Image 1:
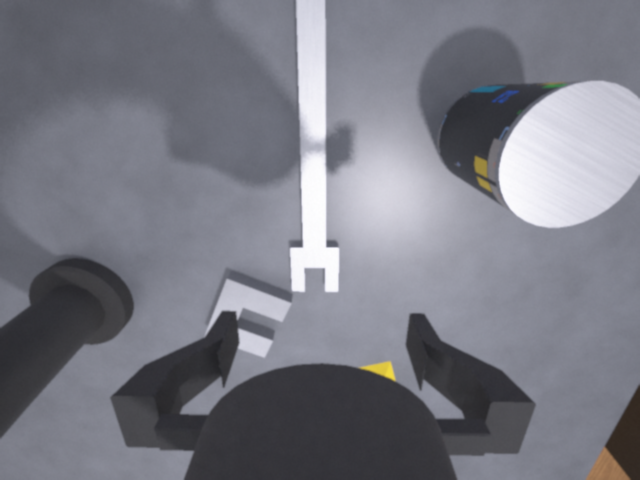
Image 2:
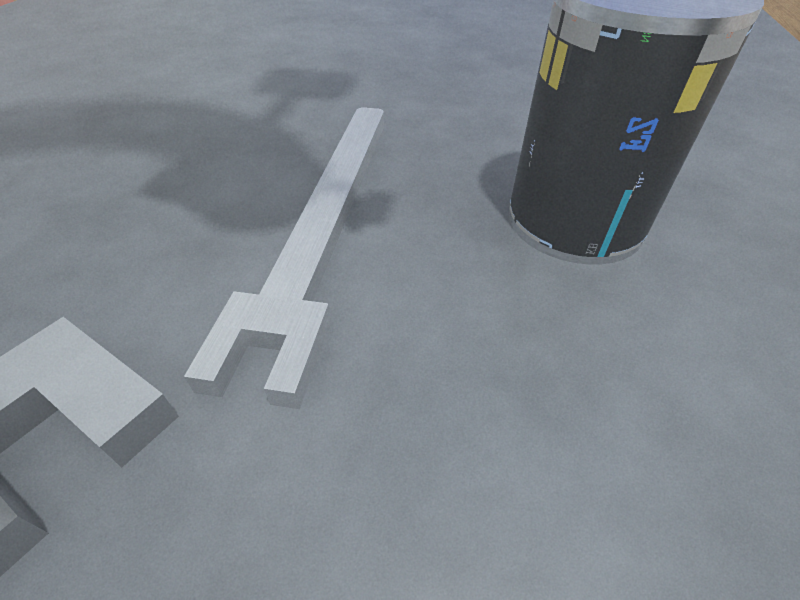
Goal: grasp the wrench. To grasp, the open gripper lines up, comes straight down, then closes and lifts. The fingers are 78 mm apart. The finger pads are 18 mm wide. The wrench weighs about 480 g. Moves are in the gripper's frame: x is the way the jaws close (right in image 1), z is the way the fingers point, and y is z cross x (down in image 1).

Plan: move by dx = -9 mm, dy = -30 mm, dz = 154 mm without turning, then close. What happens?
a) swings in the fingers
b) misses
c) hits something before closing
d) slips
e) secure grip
e

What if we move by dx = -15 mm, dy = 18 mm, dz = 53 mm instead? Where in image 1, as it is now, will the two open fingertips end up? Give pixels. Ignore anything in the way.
[237, 296] and [362, 297]

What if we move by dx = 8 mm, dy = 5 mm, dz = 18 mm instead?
[262, 313] and [413, 315]

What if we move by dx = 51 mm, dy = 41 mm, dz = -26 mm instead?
[347, 442] and [526, 445]

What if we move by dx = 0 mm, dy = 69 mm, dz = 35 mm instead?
[260, 380] and [383, 382]

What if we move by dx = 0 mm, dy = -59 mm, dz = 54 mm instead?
[251, 173] and [397, 174]

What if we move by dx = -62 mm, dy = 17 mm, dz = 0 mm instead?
[113, 354] and [274, 356]

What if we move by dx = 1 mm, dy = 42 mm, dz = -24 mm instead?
[236, 436] and [411, 439]

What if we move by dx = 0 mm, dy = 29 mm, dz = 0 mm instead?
[243, 375] and [400, 377]
